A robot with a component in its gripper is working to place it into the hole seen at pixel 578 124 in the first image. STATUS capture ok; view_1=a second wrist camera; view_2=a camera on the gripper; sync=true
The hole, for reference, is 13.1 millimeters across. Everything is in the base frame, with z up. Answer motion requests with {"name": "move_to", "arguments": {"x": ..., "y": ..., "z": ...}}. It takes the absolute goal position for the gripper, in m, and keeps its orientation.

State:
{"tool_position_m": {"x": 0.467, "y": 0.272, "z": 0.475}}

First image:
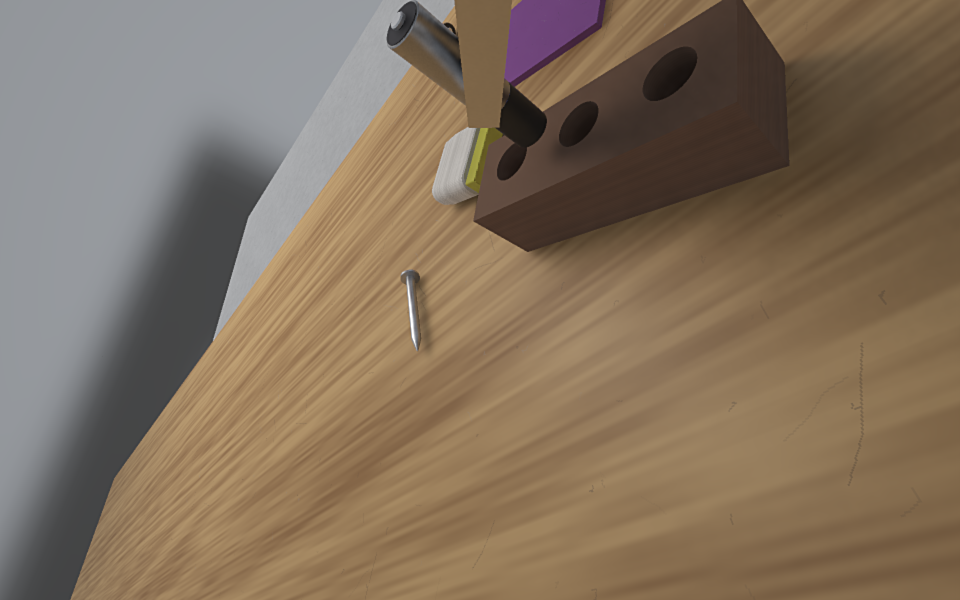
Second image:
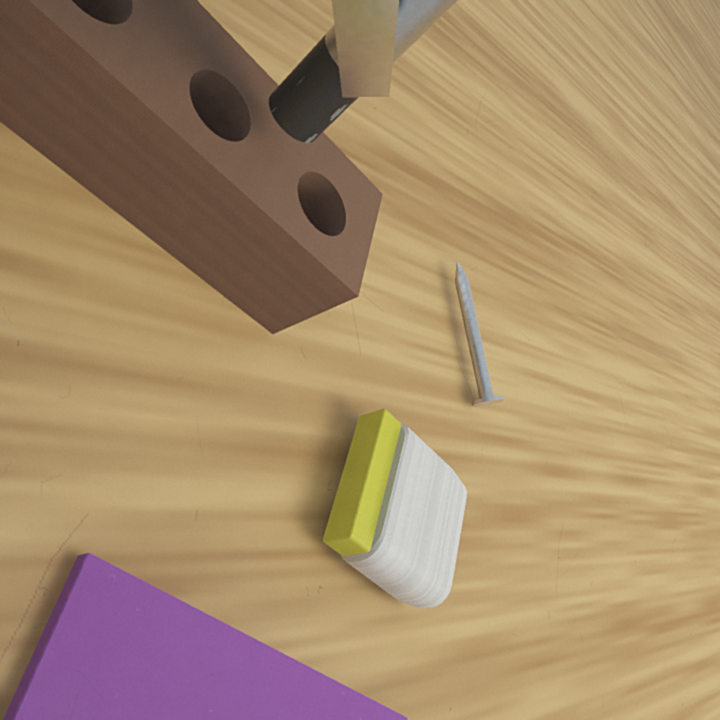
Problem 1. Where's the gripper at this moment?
{"x": 0.467, "y": 0.272, "z": 0.475}
